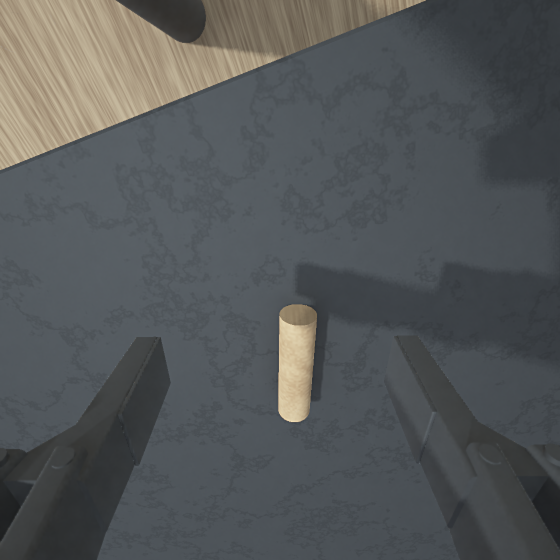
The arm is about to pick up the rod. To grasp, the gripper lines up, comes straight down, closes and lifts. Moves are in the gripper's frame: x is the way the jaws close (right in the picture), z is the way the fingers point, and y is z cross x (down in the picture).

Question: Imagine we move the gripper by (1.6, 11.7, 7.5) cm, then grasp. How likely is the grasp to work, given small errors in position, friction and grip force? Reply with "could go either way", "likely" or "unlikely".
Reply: unlikely
